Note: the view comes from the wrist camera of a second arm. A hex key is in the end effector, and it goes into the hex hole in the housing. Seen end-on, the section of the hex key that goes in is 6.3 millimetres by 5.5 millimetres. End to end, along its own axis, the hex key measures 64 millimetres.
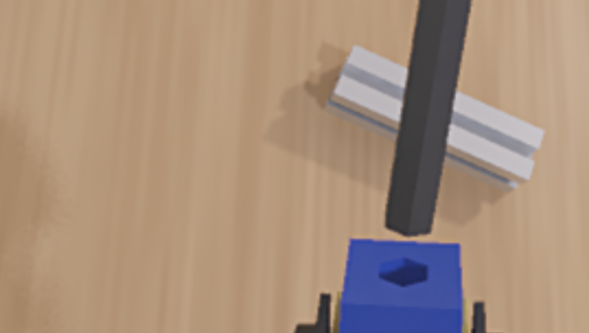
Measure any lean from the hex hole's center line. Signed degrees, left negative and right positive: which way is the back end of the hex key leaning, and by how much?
+6.2°
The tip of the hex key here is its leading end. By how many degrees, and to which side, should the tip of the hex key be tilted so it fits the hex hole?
6.2° to the right
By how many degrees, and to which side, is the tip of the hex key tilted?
6.2° to the left
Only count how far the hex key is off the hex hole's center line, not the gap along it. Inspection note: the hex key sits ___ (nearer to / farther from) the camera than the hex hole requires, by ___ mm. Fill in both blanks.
Nearer to, 1.7 mm
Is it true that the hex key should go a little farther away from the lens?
Yes
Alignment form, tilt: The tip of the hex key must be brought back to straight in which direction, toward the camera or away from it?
The tip must be brought back 2.1° away from the camera.
